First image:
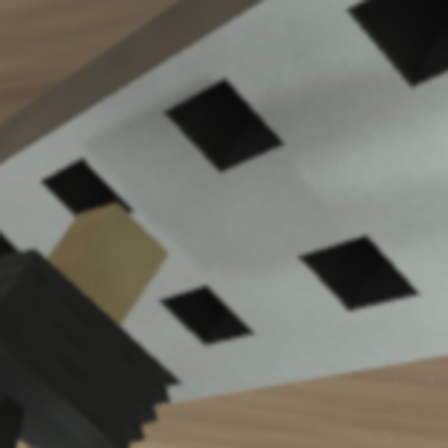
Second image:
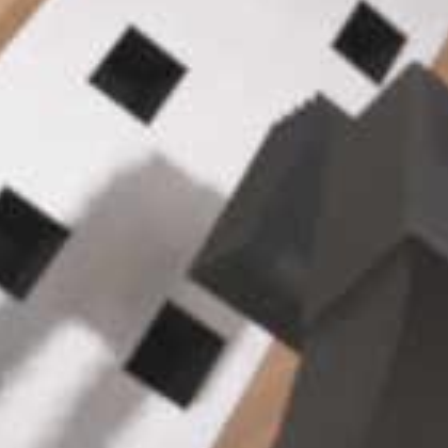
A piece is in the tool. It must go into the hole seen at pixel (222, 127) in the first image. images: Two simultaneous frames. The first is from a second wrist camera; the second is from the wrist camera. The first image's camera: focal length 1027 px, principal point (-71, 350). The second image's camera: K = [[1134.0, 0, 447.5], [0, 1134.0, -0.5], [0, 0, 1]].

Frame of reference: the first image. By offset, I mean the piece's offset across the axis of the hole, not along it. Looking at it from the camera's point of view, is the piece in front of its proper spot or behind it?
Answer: behind
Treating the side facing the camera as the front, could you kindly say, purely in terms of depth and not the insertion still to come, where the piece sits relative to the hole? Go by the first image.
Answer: Behind it
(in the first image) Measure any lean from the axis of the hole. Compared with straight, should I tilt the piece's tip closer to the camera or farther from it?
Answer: Farther from the camera.
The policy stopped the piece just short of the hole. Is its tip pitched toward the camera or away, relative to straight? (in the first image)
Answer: Its tip is pitched toward the camera.
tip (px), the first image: (123, 232)
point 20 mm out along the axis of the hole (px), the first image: (157, 233)
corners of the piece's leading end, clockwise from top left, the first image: (81, 213), (117, 203), (168, 251), (129, 258)
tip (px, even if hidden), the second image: (252, 277)
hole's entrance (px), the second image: (176, 354)
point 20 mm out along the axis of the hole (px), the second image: (229, 353)
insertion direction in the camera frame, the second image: [-0.55, 0.26, 0.80]
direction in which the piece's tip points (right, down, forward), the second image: [-0.59, 0.41, 0.69]
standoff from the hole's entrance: 0.014 m
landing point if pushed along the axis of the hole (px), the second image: (214, 283)
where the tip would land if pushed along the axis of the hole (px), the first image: (168, 161)
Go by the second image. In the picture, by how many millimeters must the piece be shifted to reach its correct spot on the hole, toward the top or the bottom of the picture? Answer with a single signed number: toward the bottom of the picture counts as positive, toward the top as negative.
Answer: +10 mm
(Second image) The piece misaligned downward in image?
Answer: No
